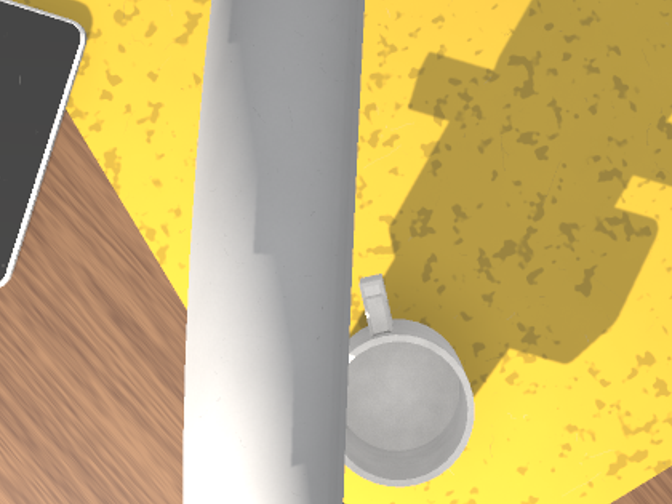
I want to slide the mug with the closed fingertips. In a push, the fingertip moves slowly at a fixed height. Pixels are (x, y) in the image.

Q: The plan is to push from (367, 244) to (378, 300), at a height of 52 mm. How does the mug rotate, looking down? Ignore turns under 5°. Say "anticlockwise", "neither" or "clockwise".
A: neither
